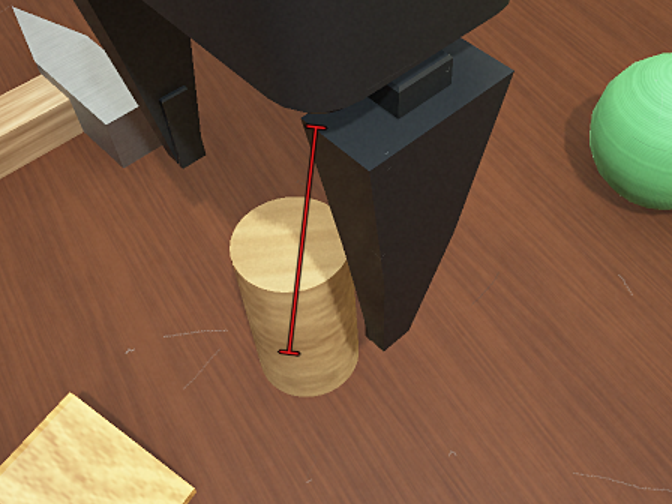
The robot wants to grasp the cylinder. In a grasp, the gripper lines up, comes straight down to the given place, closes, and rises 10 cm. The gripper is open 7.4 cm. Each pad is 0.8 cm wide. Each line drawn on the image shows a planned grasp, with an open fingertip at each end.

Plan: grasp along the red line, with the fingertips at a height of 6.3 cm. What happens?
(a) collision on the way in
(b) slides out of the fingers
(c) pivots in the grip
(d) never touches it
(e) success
d
